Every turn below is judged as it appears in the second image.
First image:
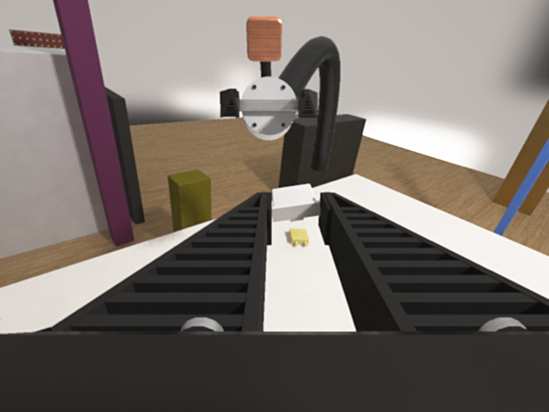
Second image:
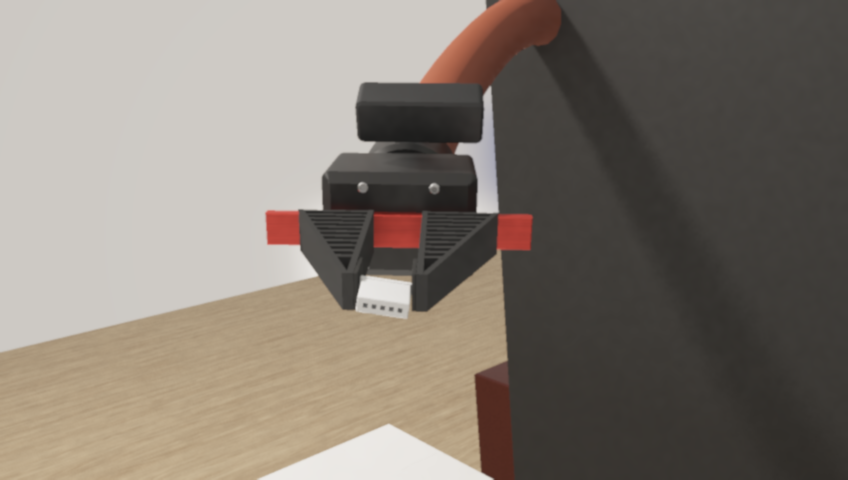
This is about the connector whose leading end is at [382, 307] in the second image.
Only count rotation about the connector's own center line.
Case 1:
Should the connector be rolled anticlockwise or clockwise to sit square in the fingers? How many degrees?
Anticlockwise, 8.3°

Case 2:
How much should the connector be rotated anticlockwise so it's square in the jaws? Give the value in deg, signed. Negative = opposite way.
8.3
